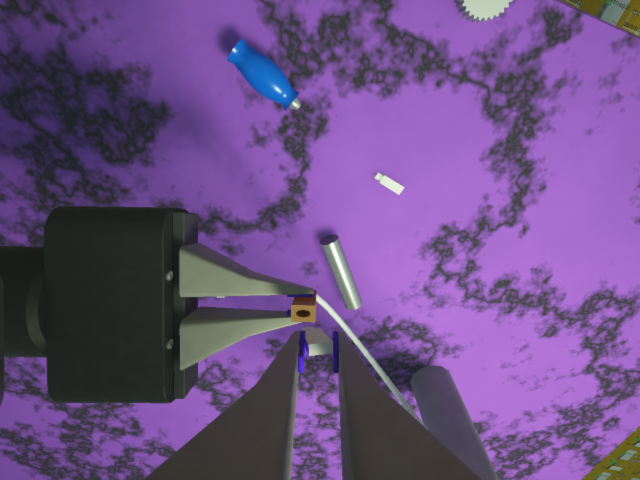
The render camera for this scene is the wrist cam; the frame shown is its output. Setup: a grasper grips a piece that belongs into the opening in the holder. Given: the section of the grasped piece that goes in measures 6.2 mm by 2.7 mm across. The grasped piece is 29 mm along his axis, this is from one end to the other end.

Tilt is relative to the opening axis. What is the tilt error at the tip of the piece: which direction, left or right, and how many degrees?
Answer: Left, 10°
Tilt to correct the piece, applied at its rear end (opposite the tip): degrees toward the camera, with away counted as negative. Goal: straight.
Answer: -7°
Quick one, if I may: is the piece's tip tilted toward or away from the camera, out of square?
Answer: Away
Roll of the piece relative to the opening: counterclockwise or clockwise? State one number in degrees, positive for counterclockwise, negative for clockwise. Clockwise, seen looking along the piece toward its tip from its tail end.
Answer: 4
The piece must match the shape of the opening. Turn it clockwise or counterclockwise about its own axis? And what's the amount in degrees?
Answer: clockwise, 4°
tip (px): [307, 330]
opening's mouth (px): [303, 313]
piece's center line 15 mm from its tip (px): [314, 338]
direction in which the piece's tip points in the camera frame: [-0.18, 0.04, 0.98]
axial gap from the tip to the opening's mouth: 26 mm
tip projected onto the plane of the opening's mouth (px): [309, 313]
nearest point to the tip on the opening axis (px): [300, 330]
